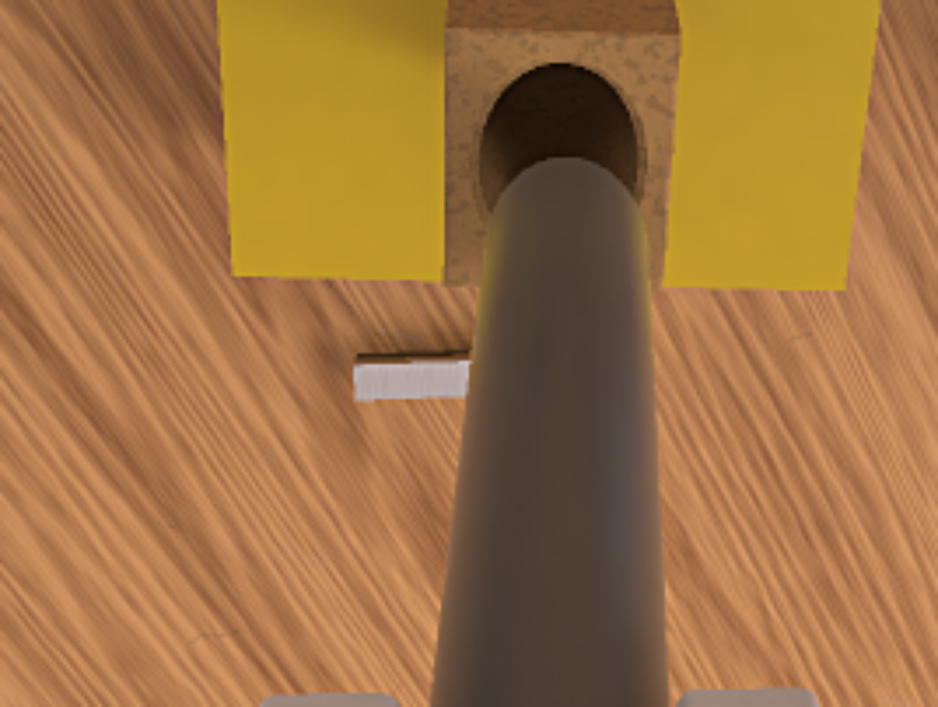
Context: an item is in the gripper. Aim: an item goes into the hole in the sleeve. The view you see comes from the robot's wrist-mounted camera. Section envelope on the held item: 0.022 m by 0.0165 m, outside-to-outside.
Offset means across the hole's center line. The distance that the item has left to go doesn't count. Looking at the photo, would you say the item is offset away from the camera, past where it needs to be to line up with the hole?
Yes

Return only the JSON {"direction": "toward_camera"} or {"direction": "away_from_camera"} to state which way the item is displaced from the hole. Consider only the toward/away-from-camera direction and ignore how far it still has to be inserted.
{"direction": "away_from_camera"}

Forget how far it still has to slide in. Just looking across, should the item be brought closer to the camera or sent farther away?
closer

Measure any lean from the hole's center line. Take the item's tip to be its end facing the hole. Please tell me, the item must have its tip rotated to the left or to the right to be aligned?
To the left.

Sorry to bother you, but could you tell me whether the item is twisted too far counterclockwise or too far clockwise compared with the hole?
Counterclockwise

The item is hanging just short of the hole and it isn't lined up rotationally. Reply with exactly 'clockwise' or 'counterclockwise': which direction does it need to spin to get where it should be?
clockwise
